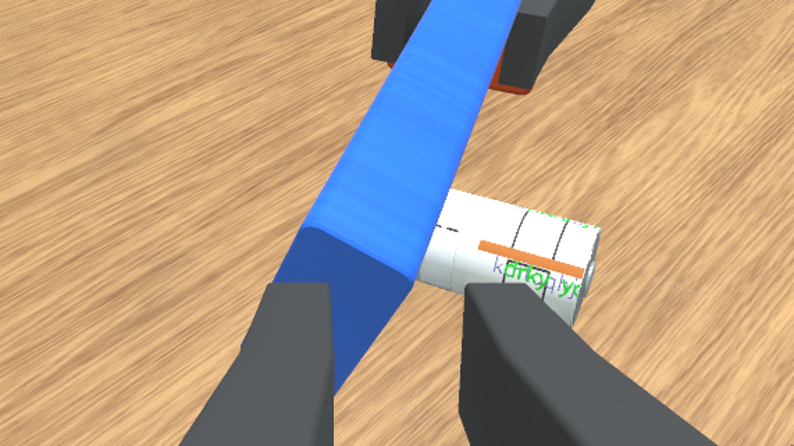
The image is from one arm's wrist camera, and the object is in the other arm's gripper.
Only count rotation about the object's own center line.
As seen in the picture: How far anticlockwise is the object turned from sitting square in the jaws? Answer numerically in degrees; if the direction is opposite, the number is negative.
-19
